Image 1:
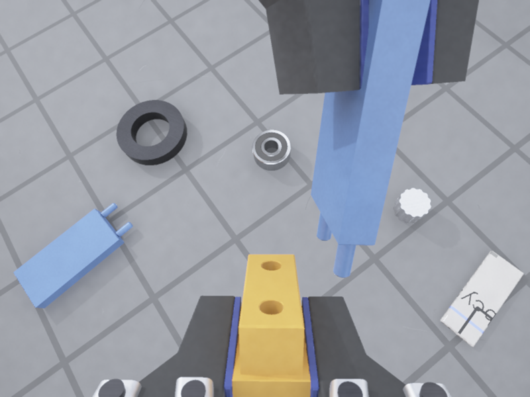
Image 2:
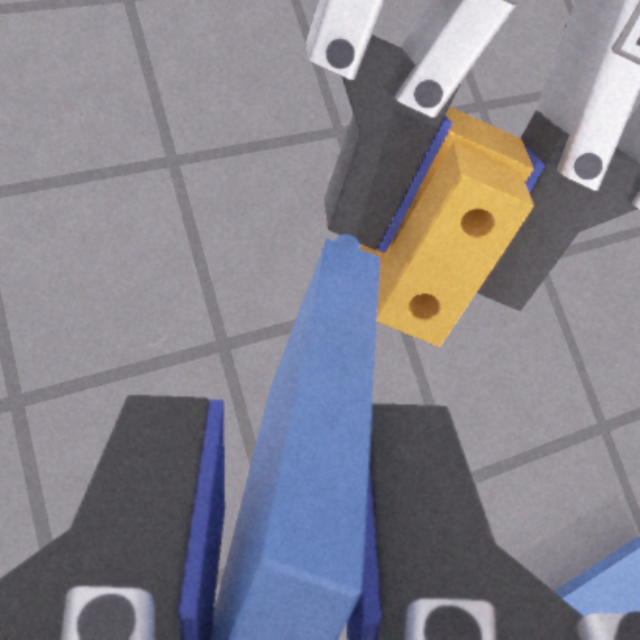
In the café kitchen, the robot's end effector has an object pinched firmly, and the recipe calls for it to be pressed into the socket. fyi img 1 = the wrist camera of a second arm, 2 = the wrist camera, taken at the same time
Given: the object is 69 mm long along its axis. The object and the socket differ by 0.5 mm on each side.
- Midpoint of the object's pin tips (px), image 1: [331, 254]
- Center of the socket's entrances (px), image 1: [271, 283]
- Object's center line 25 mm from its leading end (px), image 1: [347, 162]
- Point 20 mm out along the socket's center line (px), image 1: [271, 201]
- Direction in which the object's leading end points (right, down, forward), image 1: [-0.08, 0.92, 0.38]
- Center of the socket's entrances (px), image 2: [450, 266]
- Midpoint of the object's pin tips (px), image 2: [328, 290]
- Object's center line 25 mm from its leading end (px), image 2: [313, 381]
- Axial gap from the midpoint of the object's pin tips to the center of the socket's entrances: 1.4 mm
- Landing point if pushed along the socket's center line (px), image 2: [329, 285]
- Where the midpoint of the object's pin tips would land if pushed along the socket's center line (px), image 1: [331, 259]

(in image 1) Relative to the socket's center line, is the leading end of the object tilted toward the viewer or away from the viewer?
Away

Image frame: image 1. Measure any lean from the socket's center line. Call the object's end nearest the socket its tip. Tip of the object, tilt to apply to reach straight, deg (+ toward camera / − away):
3°

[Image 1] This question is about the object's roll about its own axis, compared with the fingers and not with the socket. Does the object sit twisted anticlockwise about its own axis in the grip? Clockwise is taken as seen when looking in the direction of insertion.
No

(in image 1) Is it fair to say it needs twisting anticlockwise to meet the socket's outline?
No

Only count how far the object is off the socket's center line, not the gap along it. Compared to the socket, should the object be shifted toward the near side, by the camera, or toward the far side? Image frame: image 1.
Toward the near side, 13.2 mm.

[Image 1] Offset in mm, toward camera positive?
-13.2 mm

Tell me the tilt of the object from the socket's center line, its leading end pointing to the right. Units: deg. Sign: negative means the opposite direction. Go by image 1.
-5
